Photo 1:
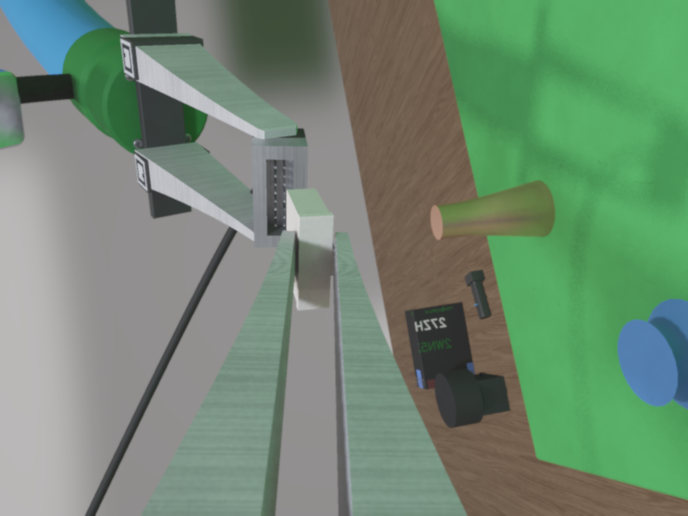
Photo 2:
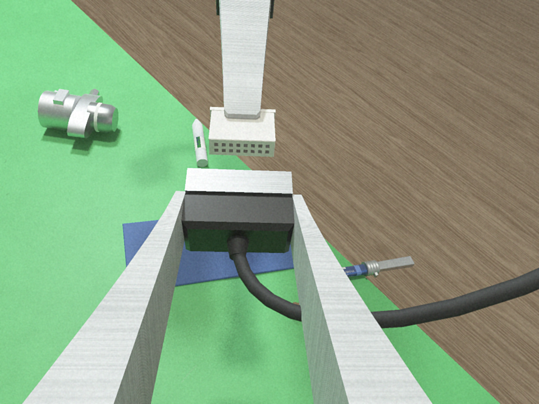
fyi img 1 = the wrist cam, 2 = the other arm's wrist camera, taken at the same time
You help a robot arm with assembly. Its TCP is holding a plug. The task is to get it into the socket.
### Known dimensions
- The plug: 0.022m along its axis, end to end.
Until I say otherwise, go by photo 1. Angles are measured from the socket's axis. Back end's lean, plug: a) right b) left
a

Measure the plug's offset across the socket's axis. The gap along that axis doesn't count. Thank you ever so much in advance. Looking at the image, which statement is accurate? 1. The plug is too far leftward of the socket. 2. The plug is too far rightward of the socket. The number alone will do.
2

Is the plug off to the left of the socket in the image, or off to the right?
It's off to the right.

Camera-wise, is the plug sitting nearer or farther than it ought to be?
farther
